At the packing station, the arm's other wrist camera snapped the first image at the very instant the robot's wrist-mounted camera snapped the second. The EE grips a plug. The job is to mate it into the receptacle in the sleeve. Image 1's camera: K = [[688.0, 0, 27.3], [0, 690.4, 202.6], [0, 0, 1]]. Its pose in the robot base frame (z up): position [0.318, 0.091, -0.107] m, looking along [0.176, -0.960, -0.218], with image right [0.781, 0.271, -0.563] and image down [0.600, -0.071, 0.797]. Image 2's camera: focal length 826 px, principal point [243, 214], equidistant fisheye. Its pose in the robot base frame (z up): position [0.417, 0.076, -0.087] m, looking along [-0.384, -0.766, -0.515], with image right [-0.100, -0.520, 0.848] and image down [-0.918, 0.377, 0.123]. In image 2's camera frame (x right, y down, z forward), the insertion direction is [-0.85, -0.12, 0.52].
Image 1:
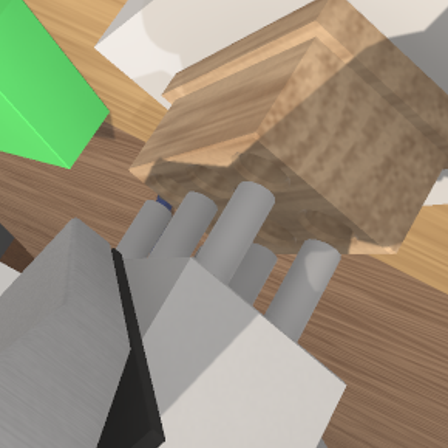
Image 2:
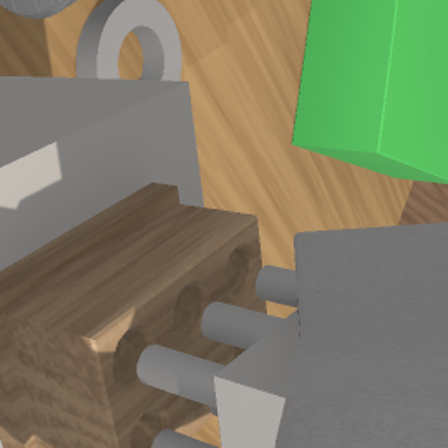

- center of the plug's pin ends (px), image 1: [232, 227]
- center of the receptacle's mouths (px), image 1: [240, 206]
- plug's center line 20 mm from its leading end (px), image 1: [162, 346]
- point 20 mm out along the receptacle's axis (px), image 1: [169, 322]
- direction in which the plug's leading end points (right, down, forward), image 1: [0.55, -0.79, 0.27]
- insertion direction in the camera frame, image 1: [0.56, -0.80, 0.22]
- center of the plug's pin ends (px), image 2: [216, 360]
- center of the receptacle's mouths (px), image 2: [197, 351]
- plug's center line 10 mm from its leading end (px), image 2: [282, 380]
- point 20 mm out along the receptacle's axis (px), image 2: [334, 384]
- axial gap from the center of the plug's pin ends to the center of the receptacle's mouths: 4 mm
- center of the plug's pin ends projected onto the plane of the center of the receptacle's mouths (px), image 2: [193, 354]
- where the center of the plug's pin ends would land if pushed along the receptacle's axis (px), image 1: [245, 206]
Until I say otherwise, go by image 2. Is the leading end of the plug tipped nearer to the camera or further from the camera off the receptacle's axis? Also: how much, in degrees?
further, 2 deg
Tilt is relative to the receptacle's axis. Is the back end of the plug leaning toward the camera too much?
Yes
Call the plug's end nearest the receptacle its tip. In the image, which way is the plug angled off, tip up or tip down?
Tip up
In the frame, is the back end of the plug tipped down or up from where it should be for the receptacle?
down
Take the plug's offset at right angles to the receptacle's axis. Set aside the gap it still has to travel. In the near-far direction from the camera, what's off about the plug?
It's too near the camera.
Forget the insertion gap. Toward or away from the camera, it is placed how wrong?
Too much toward the camera
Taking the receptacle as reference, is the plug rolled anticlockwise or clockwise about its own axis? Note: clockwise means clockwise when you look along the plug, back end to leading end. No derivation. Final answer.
clockwise
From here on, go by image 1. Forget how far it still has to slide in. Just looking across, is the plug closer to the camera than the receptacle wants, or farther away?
closer
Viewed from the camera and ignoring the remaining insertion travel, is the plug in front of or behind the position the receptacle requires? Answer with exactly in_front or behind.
in_front
